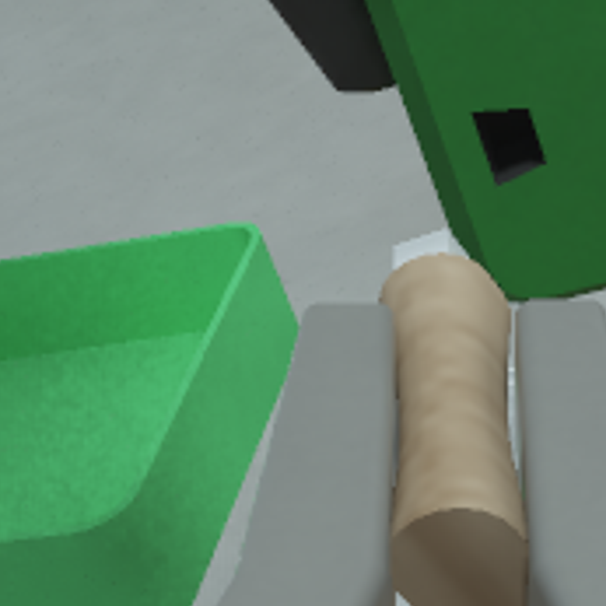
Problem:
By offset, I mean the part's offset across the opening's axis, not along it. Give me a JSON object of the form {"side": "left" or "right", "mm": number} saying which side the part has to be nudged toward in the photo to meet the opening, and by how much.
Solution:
{"side": "right", "mm": 4.7}

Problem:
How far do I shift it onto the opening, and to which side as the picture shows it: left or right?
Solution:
4.7 mm to the right

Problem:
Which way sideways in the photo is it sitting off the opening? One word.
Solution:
left

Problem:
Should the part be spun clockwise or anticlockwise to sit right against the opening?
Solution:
clockwise

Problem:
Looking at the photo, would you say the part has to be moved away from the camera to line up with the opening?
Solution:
Yes

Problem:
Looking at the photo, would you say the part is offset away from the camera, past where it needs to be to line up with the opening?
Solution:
No

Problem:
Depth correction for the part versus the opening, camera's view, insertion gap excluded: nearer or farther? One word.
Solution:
farther

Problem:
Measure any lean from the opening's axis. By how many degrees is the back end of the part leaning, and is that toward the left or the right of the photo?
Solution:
1.6°, toward the right.

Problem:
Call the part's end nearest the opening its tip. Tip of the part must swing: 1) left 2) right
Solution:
2

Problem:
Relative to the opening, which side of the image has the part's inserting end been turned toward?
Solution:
Left
